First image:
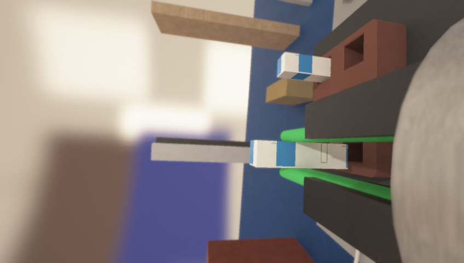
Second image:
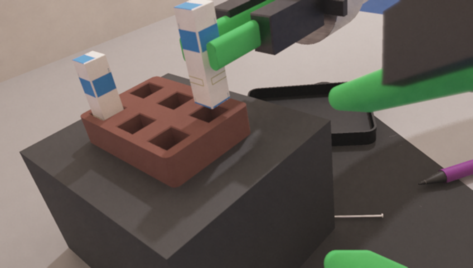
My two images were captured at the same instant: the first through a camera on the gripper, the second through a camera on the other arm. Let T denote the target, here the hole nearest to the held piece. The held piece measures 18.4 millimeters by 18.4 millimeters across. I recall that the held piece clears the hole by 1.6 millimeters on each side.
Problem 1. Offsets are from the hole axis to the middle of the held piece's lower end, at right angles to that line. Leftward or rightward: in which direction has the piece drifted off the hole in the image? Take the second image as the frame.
Rightward
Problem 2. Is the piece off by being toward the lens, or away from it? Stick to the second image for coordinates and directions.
Toward the lens, 4 mm.
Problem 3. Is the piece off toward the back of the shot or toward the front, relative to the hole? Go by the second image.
Toward the front
